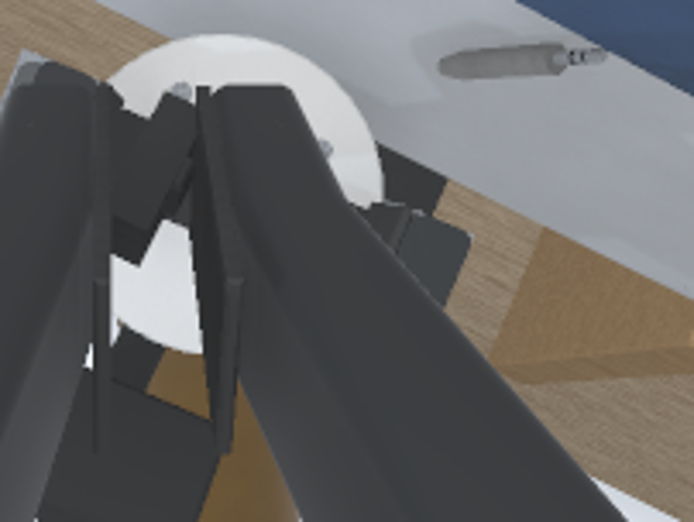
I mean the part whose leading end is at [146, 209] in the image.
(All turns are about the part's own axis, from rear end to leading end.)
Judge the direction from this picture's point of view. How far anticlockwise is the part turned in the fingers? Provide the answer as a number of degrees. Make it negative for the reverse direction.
-26

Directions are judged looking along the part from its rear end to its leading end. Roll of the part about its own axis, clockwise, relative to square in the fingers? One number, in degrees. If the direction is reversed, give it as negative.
26

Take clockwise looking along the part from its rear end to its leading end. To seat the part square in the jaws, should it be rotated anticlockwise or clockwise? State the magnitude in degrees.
26° anticlockwise

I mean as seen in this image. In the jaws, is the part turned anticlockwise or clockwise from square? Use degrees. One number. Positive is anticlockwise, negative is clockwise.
-26
